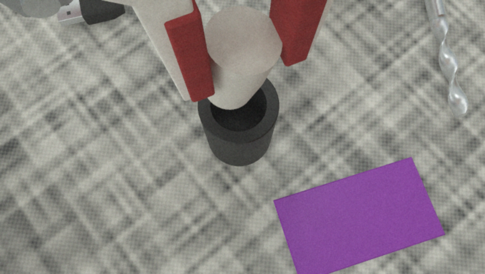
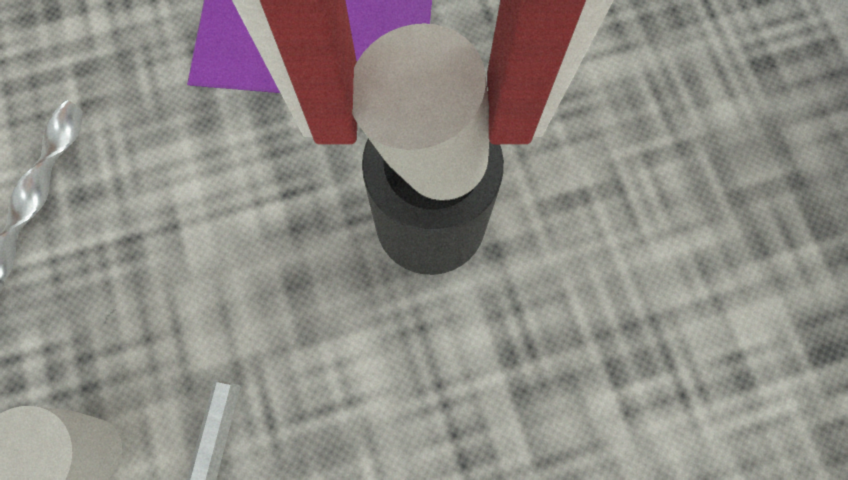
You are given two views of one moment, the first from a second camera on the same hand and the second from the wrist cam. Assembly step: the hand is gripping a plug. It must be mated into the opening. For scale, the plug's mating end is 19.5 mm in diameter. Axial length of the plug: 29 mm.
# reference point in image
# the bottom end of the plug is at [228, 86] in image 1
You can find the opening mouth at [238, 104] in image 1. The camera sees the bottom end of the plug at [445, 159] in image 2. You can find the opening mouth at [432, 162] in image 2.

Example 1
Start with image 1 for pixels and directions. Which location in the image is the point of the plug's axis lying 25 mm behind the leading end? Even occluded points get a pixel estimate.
[241, 47]
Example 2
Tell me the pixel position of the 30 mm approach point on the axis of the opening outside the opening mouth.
[237, 67]
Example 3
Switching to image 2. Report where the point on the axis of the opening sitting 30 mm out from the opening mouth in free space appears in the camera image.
[435, 94]
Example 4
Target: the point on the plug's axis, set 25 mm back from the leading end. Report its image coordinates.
[420, 97]
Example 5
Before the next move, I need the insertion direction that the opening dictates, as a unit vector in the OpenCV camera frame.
[0.00, 0.27, 0.96]
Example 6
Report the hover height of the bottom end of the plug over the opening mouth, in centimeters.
1.04 cm
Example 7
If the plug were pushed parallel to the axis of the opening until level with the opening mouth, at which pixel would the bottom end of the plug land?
[443, 178]
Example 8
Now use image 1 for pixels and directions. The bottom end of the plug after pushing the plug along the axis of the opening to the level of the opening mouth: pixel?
[229, 97]
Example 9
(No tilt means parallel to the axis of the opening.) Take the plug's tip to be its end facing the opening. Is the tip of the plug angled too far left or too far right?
Too far left
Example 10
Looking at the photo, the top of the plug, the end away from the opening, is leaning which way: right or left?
right
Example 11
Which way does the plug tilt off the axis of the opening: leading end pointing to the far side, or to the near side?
Near side
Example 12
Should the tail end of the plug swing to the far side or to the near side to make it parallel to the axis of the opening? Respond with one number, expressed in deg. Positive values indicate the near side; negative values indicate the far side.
2.6
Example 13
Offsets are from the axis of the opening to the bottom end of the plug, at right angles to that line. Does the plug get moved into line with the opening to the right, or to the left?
right
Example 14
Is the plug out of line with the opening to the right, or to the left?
left
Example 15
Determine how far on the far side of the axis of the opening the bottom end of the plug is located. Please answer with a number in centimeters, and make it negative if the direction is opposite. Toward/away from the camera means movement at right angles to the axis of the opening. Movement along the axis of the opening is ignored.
0.25
